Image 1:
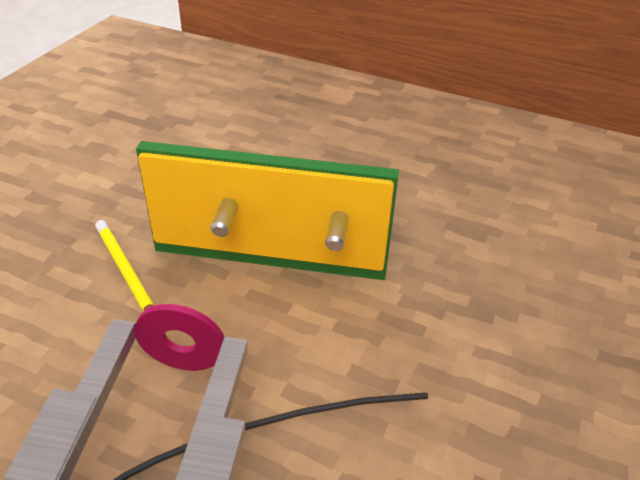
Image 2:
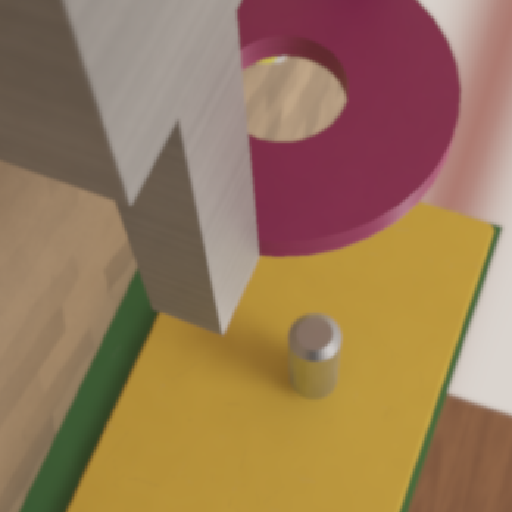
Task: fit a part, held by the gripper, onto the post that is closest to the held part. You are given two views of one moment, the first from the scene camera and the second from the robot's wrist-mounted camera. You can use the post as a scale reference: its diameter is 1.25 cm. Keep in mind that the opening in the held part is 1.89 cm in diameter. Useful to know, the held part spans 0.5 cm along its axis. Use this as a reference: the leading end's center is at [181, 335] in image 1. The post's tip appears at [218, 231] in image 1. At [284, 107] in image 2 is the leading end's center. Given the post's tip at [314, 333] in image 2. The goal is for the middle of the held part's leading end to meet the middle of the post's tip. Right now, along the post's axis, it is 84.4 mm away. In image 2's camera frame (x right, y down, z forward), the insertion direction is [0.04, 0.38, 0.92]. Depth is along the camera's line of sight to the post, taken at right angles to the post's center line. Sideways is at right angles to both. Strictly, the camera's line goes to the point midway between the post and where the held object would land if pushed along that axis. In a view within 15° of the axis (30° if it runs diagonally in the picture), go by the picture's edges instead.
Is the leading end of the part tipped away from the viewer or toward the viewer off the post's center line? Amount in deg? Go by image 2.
0 deg
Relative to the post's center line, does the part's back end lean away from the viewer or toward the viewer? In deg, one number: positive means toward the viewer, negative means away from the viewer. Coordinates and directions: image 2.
0
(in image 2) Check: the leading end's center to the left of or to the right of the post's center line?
Left
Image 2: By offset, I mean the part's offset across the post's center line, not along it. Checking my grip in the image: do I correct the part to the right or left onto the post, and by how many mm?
Right, 5.4 mm
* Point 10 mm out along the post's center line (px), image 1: [214, 241]
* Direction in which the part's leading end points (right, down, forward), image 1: [0.16, -0.66, 0.74]
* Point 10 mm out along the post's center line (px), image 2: [315, 315]
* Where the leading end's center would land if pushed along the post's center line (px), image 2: [291, 331]
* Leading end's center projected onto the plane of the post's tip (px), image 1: [221, 237]
